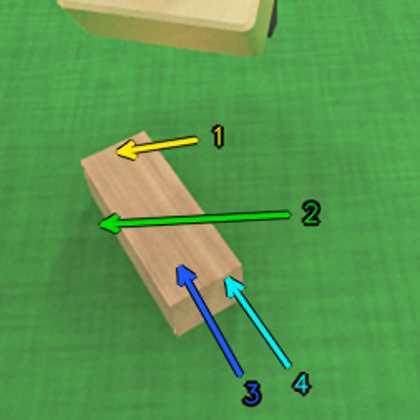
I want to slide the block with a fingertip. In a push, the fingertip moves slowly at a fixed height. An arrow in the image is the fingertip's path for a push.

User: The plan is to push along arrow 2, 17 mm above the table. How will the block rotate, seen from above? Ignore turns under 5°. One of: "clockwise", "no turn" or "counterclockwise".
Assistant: clockwise
